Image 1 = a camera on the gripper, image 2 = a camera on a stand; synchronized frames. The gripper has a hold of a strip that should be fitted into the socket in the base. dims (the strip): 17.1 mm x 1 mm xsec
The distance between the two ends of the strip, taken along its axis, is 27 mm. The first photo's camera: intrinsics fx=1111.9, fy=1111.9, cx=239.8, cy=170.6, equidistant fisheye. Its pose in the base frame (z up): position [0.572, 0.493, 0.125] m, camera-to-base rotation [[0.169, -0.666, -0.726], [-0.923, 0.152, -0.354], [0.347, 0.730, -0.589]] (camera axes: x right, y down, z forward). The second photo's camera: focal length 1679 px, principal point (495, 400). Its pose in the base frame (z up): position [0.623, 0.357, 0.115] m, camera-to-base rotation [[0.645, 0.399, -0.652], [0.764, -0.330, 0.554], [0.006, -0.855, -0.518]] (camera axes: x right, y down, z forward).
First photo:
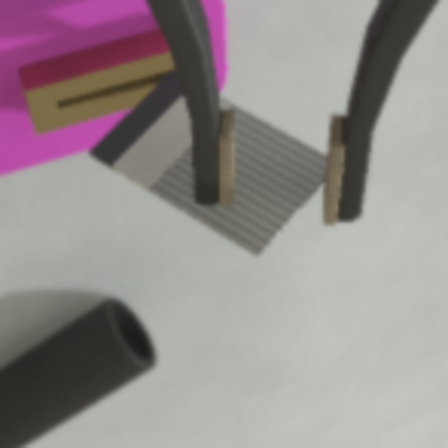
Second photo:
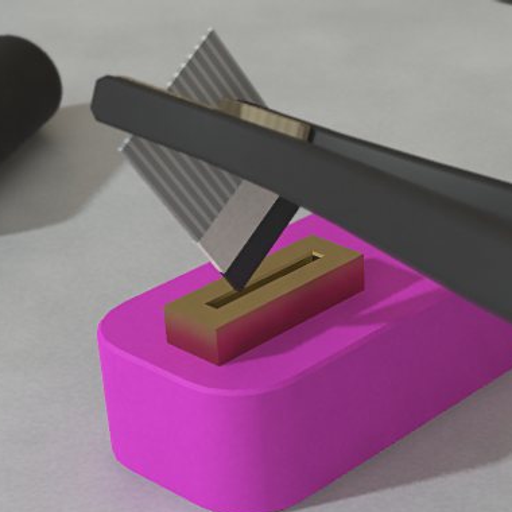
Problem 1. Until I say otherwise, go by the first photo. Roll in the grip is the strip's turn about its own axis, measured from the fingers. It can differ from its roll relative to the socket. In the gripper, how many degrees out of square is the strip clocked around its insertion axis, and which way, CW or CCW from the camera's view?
3° CCW
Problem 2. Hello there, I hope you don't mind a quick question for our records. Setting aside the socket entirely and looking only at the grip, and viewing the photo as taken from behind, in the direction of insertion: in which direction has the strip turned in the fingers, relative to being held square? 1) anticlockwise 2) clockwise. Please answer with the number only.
1
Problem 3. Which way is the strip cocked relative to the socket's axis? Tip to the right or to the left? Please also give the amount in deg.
left, 33°
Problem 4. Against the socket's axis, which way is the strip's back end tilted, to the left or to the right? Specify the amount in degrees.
right, 33°
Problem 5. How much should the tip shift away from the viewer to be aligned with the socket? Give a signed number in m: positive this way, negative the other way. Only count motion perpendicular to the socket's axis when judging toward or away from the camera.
+0.0025
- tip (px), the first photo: (131, 111)
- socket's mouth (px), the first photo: (119, 89)
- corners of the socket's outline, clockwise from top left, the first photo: (56, 103), (180, 68), (180, 76), (57, 111)
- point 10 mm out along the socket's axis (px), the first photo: (140, 142)
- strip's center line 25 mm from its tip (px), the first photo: (289, 202)
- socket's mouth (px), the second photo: (266, 279)
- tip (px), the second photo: (277, 234)
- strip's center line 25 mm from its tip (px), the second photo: (173, 98)
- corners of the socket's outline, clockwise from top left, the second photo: (208, 303), (312, 252), (321, 255), (217, 307)
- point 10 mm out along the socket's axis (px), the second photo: (260, 203)
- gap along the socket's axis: 0.0068 m
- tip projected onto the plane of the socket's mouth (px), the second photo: (281, 285)
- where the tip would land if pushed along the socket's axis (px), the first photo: (117, 76)
